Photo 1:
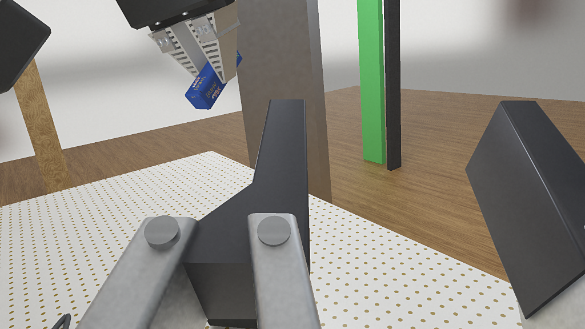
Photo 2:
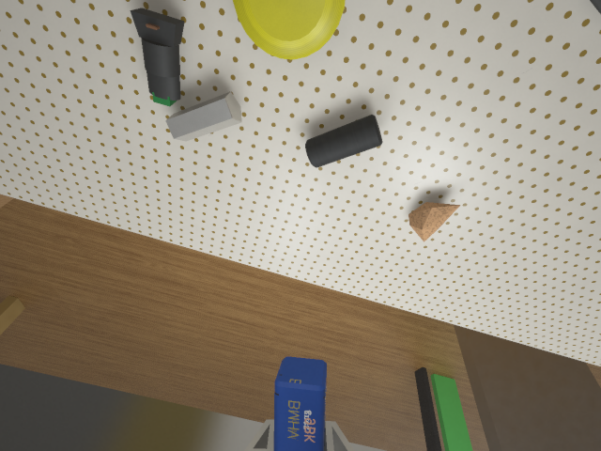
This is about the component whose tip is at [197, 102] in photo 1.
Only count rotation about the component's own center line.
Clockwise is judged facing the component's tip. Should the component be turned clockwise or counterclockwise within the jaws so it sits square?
Counterclockwise
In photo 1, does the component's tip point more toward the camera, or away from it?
Toward
